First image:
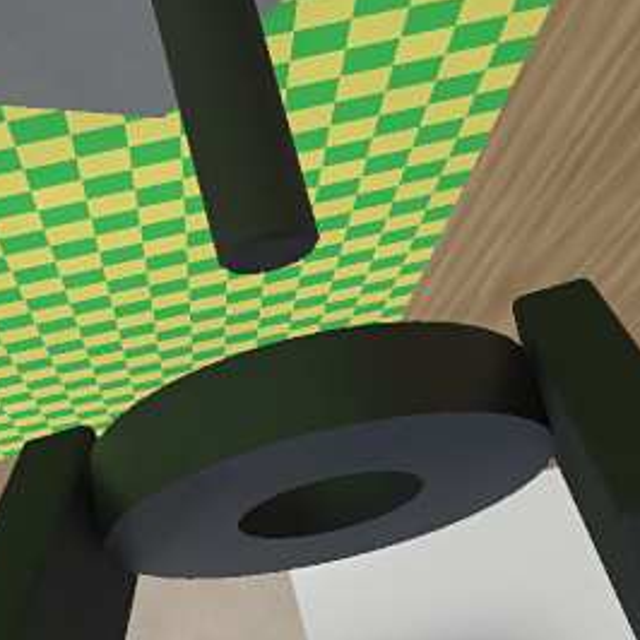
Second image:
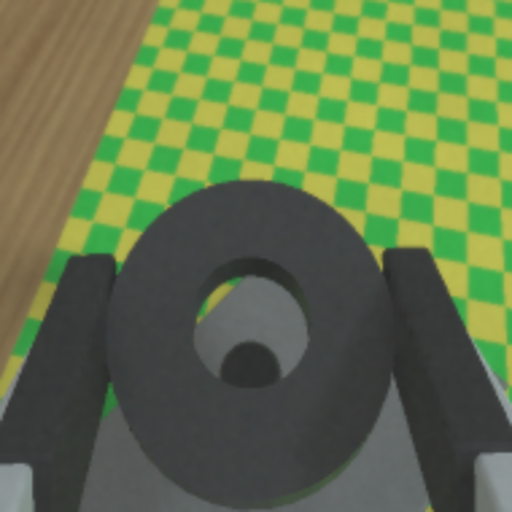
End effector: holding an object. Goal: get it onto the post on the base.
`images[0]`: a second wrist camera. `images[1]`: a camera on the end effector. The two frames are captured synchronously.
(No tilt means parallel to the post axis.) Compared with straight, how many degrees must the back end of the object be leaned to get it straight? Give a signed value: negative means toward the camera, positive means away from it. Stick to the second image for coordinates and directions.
+8.6°
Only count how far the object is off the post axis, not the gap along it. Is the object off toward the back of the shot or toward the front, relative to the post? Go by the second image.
Toward the front
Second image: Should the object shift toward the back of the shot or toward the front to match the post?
Toward the back
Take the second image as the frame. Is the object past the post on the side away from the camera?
No
